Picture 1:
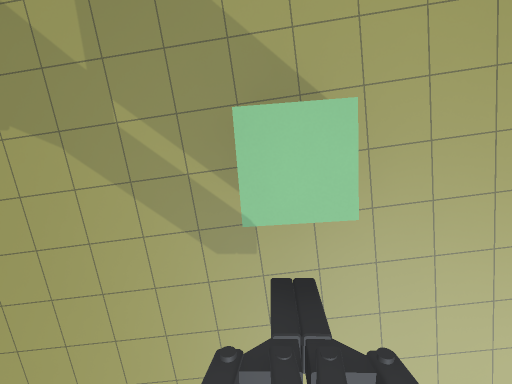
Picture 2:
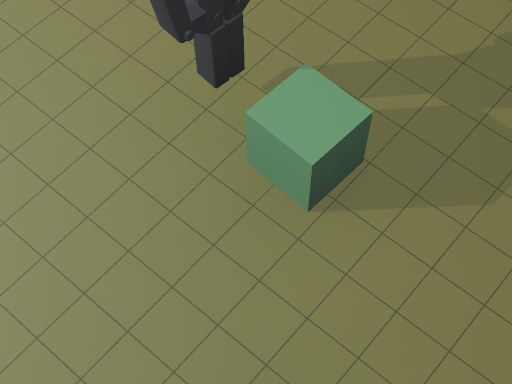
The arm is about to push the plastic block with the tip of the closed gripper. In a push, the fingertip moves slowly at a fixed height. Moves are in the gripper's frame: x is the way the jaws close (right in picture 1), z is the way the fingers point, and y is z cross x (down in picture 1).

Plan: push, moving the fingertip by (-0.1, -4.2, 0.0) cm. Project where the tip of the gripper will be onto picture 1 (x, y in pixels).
(290, 194)

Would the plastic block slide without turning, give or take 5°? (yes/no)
yes

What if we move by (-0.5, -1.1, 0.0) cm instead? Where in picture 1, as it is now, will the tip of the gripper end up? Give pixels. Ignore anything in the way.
(281, 269)

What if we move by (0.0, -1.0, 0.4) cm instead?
(291, 265)

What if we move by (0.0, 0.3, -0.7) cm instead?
(294, 309)

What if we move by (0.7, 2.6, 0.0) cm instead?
(308, 347)
